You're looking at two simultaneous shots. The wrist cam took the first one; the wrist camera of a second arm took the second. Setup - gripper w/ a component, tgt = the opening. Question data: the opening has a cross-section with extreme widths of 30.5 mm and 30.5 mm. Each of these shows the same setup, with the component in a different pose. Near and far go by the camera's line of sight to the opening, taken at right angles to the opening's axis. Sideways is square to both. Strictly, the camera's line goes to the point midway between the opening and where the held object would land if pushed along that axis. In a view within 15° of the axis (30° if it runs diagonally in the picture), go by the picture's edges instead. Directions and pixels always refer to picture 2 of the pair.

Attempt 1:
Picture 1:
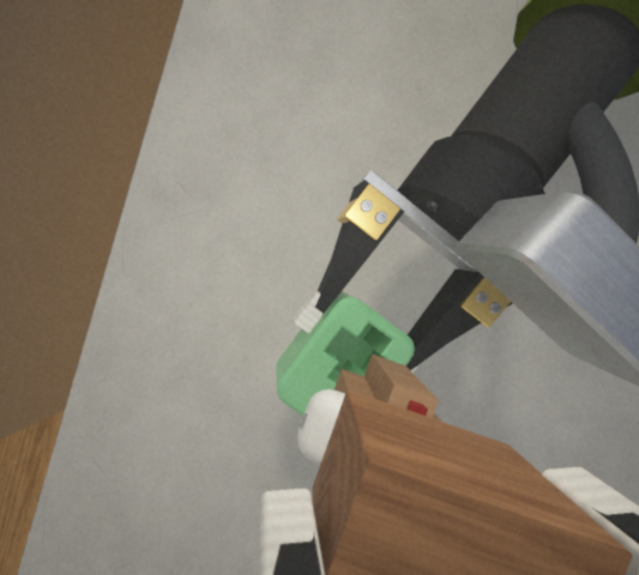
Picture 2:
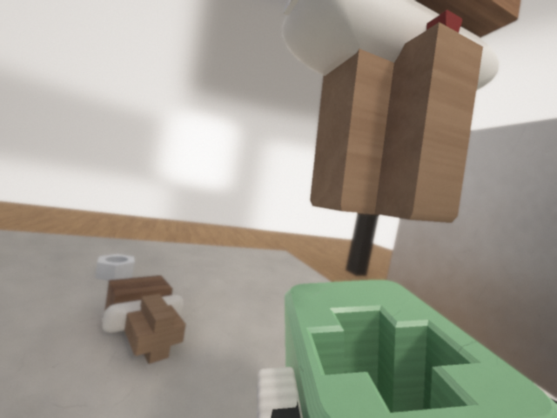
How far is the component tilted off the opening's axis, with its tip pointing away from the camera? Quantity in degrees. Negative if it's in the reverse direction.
-5

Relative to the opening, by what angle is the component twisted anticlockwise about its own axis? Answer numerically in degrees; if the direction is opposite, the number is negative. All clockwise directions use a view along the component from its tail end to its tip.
18

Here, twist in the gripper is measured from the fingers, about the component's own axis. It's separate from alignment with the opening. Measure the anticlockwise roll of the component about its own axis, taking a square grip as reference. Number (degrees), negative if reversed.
-20

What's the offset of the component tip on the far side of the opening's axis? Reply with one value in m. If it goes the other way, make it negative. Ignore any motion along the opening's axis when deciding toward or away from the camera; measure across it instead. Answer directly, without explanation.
0.0046

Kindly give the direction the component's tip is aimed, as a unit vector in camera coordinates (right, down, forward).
[-0.10, 0.99, 0.06]

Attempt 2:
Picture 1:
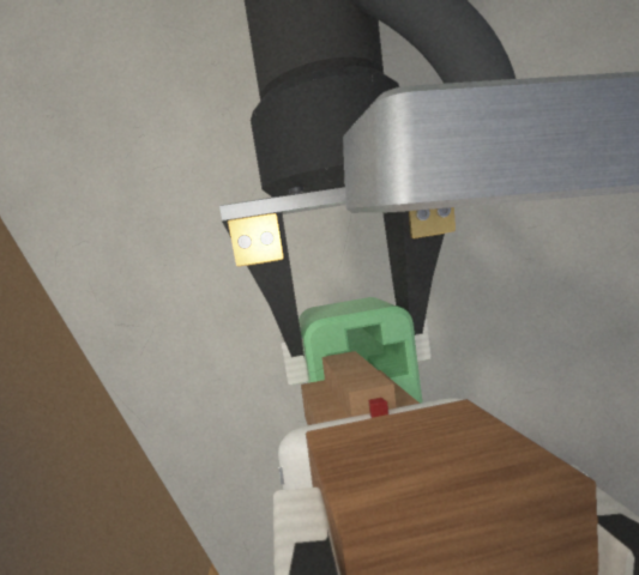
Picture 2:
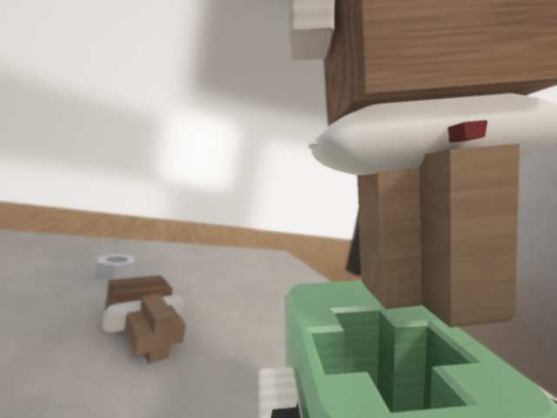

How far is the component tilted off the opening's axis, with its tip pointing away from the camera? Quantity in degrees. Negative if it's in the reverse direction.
2

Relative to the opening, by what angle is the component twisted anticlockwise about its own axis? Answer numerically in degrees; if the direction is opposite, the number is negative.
-2

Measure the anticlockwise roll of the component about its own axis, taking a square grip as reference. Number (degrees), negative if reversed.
6

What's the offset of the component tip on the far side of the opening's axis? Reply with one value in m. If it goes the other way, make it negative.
0.0107

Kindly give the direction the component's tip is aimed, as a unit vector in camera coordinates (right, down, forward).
[0.09, 0.99, 0.12]

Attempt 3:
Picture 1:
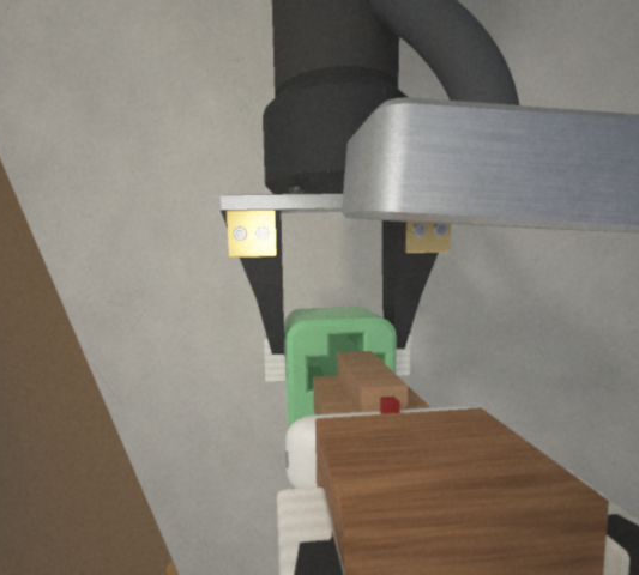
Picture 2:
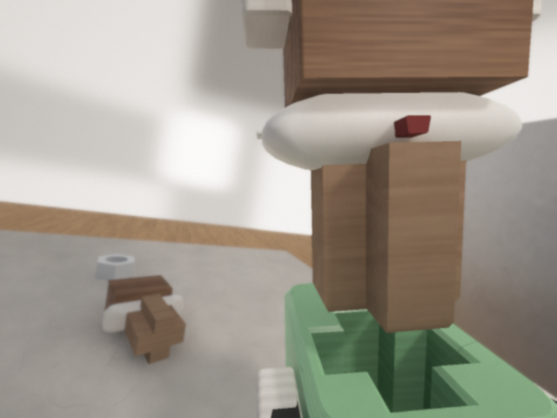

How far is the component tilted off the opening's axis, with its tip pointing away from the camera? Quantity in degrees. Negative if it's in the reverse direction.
0

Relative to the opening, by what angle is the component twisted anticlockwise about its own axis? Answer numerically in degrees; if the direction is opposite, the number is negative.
0

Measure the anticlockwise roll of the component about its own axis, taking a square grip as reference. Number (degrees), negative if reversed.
0

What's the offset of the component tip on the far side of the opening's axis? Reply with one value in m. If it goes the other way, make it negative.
0.0023

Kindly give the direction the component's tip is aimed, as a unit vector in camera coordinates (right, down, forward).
[0.04, 0.99, 0.11]

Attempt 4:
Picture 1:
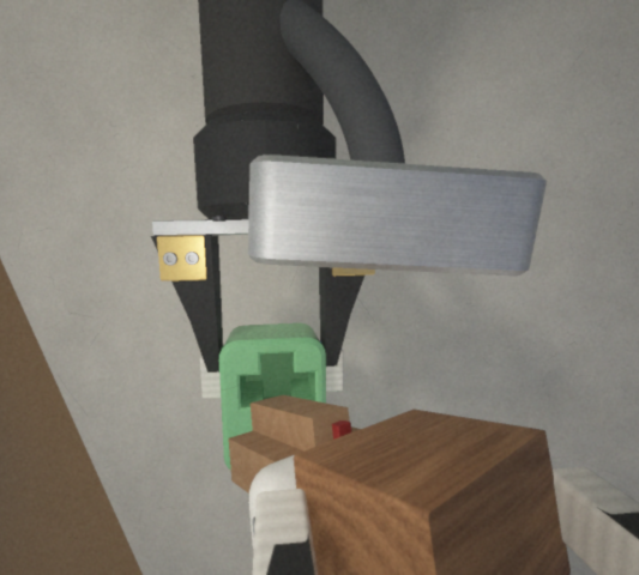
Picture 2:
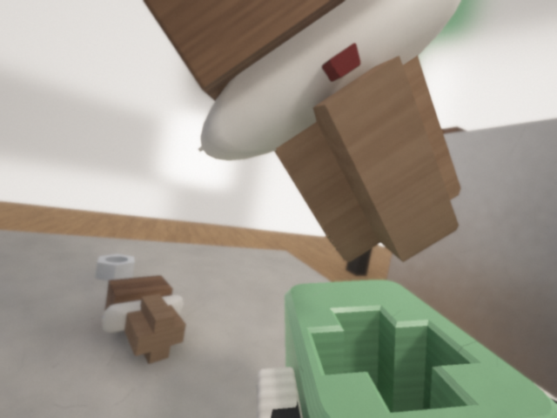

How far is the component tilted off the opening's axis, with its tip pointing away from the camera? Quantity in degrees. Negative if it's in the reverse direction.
28

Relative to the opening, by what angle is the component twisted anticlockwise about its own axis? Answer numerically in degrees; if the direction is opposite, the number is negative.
0

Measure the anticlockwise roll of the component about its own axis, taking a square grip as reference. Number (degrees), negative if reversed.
4

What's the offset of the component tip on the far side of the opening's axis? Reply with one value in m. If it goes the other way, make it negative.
0.0073

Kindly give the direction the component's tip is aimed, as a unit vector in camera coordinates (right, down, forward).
[0.52, 0.78, 0.35]
